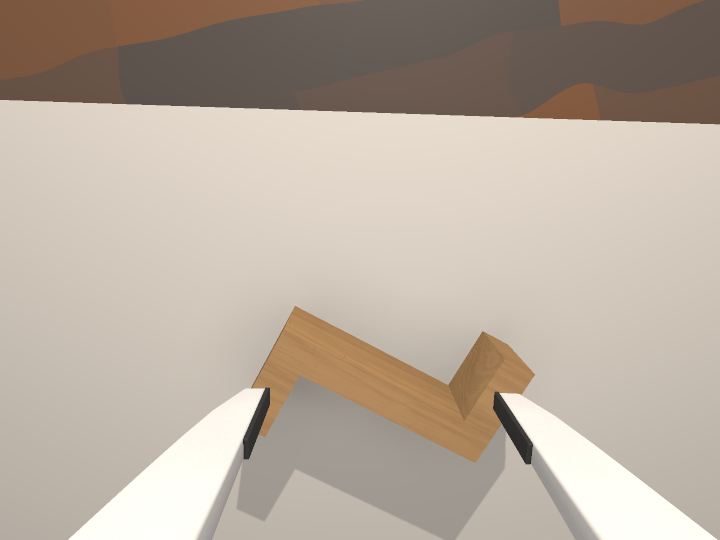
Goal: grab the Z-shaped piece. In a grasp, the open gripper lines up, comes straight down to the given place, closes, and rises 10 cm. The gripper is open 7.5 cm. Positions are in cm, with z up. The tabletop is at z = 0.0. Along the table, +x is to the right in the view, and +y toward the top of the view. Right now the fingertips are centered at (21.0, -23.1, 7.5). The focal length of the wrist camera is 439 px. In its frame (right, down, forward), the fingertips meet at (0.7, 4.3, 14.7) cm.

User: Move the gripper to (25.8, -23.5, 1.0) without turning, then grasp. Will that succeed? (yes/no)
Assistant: no

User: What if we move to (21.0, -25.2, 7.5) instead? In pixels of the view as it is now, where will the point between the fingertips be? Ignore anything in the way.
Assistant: (381, 455)

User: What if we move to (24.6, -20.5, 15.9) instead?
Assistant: (686, 524)

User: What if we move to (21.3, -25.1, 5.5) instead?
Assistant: (387, 419)
